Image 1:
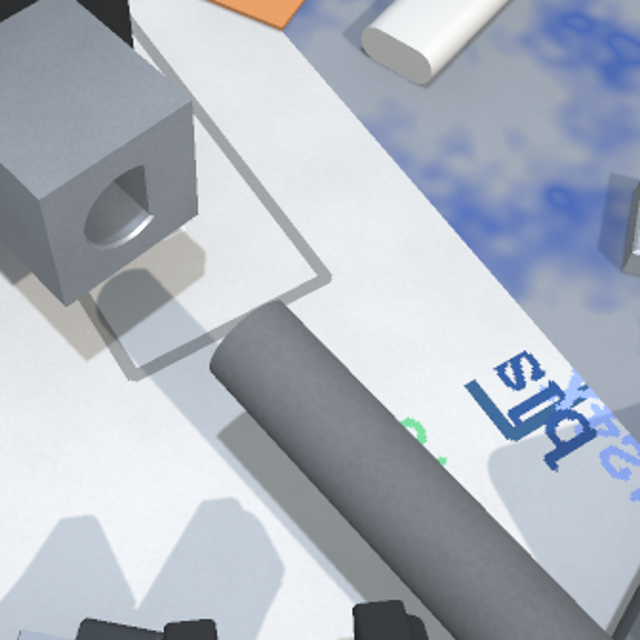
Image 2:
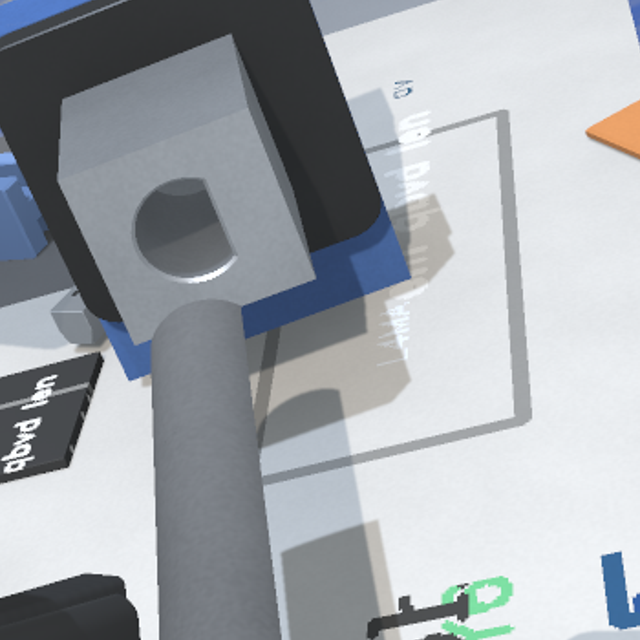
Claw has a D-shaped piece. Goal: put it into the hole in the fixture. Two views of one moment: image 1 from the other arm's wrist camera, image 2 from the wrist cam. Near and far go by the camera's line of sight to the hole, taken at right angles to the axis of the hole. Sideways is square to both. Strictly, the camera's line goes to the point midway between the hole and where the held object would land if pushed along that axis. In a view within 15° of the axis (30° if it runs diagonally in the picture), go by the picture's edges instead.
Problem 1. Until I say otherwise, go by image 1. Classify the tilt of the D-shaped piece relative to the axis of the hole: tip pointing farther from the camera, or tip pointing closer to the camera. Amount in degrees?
closer, 2.0°
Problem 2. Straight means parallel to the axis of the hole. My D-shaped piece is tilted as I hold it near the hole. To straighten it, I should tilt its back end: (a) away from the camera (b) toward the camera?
b
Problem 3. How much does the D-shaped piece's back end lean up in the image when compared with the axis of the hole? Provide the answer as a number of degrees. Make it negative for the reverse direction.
-2.8
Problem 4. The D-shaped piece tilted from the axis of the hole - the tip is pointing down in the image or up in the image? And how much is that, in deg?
up, 2.8°
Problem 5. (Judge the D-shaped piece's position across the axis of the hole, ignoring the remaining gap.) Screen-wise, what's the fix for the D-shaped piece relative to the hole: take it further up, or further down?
Take it further up on the screen.
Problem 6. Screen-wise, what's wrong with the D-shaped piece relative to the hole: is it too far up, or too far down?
It's too far down on the screen.
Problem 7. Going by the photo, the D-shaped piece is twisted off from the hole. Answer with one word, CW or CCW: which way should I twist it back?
CCW
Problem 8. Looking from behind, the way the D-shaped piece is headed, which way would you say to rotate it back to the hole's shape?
Counterclockwise.
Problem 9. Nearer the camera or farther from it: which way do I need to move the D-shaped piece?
Nearer the camera.
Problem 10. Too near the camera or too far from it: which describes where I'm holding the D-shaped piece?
Too far from it.
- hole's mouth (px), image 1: (126, 207)
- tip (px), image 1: (248, 338)
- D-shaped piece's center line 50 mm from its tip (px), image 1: (497, 600)
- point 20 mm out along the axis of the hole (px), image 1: (213, 289)
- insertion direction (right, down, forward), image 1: [-0.68, -0.63, 0.38]
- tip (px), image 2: (210, 350)
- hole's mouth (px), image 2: (189, 230)
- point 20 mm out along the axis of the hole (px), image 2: (197, 296)
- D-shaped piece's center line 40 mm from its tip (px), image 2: (228, 555)
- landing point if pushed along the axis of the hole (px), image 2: (197, 253)
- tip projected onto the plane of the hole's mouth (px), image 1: (127, 223)
